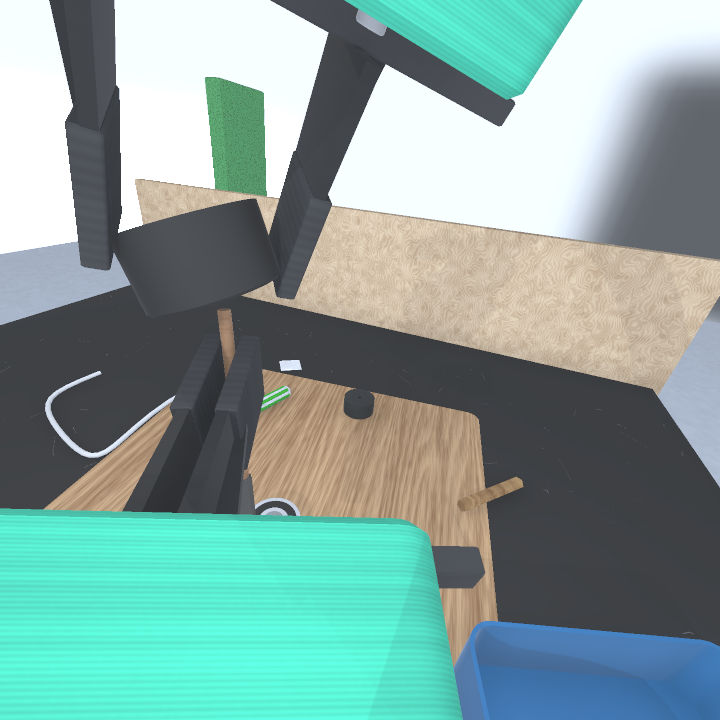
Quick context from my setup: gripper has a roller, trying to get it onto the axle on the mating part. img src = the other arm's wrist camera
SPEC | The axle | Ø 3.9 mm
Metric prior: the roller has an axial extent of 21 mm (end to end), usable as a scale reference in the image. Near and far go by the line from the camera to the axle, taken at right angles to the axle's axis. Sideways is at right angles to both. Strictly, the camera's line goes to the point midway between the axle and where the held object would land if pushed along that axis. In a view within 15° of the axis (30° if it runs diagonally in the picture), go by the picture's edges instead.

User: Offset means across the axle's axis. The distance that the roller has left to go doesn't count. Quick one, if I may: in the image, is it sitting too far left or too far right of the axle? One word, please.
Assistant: left

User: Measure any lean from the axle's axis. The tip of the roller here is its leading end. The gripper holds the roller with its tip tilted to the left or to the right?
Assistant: The tip is tilted to the right.

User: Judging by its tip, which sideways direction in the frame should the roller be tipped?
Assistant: Left
